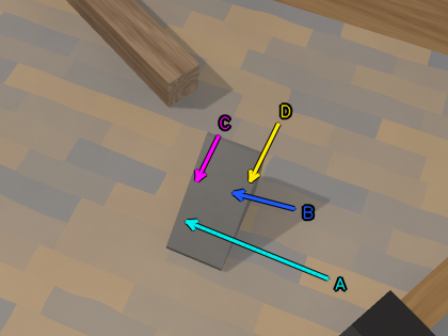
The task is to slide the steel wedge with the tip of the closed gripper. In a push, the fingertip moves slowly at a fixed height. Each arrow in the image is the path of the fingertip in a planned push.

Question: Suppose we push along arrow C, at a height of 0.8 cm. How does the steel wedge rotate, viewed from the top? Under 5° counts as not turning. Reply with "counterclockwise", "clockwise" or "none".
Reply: counterclockwise
